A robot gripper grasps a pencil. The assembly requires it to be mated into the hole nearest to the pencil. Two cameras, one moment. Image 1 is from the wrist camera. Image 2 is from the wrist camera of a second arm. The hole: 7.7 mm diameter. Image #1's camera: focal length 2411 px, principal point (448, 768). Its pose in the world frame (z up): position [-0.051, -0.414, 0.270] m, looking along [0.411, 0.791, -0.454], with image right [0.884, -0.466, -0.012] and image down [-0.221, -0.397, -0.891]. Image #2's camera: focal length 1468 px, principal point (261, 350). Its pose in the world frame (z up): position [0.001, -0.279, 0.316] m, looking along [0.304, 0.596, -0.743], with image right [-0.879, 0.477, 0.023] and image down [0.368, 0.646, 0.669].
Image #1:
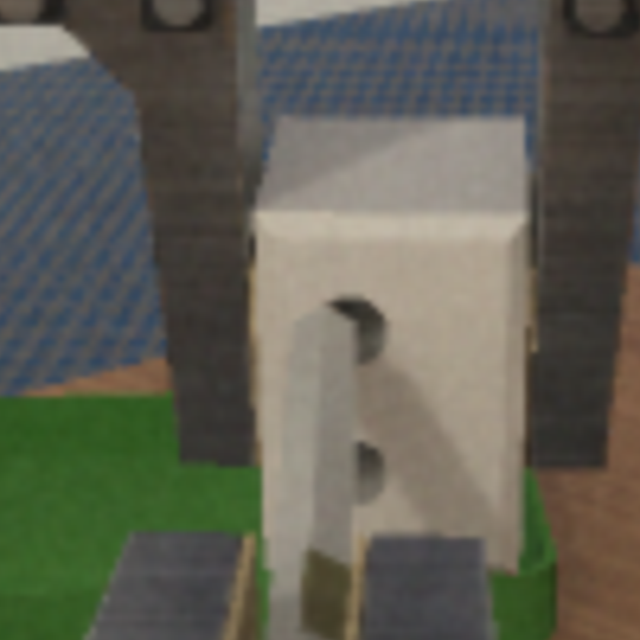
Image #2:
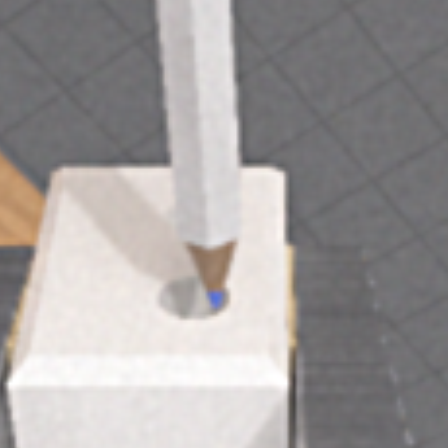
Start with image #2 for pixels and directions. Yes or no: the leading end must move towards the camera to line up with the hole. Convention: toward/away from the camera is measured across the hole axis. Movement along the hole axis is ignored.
no

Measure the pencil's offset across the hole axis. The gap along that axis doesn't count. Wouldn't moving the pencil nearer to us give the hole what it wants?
No

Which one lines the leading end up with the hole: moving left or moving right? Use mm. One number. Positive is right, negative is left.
-2.3

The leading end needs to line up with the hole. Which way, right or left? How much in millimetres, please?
left, 2.3 mm

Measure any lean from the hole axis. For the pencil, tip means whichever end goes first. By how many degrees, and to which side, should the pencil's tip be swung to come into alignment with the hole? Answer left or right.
2.2 degrees, left

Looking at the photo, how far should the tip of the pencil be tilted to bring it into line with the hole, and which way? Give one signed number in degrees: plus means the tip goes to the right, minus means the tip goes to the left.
-2.2°

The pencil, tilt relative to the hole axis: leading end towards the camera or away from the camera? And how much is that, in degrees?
towards, 0.2°

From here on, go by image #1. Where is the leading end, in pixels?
(325, 306)

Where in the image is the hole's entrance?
(350, 332)

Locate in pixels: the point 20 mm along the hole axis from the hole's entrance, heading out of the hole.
(340, 405)

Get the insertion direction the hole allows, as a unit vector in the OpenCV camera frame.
[0.01, -0.51, 0.86]

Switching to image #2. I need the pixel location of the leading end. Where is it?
(216, 305)

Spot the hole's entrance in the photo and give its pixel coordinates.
(194, 297)

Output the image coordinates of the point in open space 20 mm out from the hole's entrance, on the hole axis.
(188, 131)

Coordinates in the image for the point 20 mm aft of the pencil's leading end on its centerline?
(203, 135)

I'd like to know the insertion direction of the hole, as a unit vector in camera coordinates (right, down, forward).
[0.00, 0.78, 0.62]

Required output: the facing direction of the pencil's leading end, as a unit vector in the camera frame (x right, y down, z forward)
[0.04, 0.79, 0.62]

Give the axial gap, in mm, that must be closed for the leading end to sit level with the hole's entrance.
1.4 mm

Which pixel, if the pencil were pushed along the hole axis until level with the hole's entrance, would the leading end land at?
(216, 316)

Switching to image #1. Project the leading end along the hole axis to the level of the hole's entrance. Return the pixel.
(326, 301)

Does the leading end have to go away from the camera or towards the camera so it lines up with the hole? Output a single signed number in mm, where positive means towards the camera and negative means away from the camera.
-2.9

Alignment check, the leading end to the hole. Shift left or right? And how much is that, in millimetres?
right, 2.9 mm
